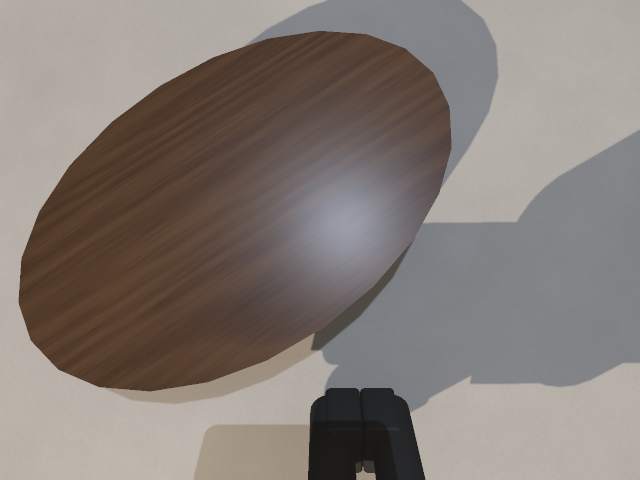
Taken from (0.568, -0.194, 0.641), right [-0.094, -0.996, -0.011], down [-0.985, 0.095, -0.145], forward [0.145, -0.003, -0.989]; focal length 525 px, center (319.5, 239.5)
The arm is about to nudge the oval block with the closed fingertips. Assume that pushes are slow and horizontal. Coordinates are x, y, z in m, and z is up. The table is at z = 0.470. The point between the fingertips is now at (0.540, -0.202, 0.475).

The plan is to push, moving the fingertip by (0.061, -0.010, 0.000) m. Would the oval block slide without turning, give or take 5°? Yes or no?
No
